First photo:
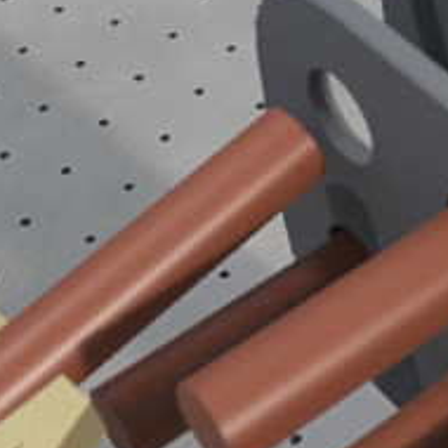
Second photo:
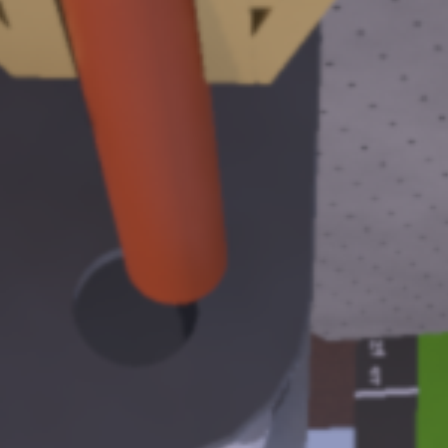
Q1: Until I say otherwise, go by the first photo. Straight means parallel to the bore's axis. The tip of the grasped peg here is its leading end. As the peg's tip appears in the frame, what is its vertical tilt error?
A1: Tip tilted up

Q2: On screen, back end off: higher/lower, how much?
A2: Lower, 9°

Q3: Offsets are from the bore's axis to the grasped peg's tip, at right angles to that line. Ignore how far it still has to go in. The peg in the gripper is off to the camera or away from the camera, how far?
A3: Away from the camera, 4.8 mm.
